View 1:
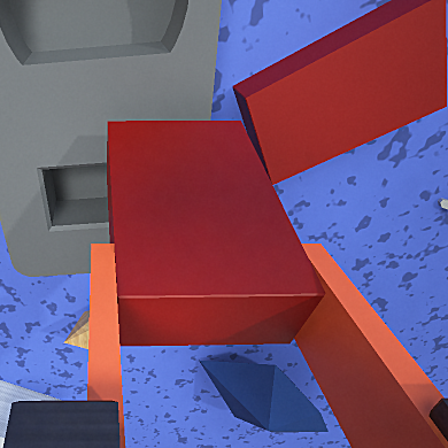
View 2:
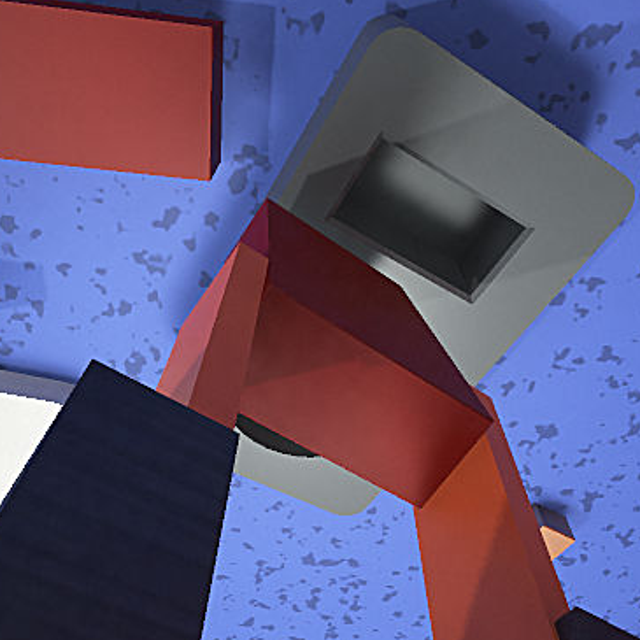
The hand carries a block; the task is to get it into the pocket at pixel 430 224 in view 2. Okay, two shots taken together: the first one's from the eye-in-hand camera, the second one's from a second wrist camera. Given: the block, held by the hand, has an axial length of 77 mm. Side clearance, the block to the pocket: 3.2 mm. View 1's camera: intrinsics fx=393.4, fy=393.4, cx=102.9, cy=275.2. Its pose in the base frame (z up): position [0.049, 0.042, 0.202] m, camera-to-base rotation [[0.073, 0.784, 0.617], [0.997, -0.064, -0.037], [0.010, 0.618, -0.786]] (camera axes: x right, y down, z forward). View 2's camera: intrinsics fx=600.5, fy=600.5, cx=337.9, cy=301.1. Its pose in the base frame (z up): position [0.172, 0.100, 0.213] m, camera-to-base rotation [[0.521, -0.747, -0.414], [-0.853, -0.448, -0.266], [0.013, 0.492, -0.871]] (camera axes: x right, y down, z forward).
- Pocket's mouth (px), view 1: [106, 196]
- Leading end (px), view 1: [170, 147]
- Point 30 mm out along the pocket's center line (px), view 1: [107, 233]
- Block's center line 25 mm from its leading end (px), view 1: [180, 189]
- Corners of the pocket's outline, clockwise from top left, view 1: [41, 171], [167, 162], [165, 220], [51, 228]
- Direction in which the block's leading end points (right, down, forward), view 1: [-0.02, -0.76, 0.65]
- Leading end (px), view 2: [314, 273]
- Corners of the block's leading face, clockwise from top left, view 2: [267, 196], [400, 285], [358, 342], [224, 260]
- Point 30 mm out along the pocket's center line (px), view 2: [447, 268]
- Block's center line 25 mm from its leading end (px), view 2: [323, 302]
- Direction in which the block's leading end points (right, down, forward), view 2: [-0.12, -0.34, 0.93]
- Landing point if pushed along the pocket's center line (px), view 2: [315, 251]
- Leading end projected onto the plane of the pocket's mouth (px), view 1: [164, 134]
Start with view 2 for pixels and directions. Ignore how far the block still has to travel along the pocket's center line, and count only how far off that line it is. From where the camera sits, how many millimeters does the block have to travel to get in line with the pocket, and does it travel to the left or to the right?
35.8 mm, to the right
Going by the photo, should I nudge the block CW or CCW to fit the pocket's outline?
Nudge it 4° CCW.
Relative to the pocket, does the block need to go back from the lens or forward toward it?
Forward toward the lens, 2.7 mm.
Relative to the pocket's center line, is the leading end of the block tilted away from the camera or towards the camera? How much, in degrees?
9° away
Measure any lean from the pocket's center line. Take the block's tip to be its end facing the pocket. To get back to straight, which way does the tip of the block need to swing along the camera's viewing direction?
Toward the camera
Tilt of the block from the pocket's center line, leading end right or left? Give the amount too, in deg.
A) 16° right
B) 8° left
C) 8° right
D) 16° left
B
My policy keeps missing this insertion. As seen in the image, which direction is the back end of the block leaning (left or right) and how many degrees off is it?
Right, 8 degrees
